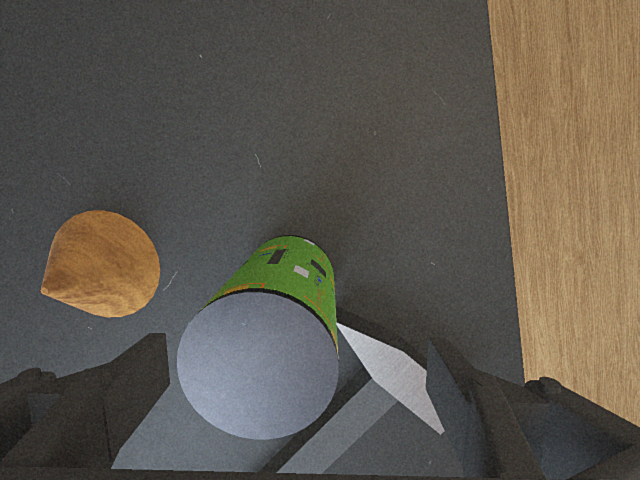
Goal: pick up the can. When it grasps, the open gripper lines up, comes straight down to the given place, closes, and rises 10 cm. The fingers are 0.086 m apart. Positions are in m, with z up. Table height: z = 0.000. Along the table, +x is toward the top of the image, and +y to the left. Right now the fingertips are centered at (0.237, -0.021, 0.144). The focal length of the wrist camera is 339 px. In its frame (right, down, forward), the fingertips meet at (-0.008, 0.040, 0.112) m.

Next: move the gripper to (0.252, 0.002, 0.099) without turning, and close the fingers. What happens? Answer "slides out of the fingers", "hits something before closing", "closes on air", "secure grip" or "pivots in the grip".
slides out of the fingers

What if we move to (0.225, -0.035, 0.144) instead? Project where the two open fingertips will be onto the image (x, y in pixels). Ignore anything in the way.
(211, 393) and (465, 398)

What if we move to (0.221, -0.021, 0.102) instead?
(212, 341) and (398, 344)
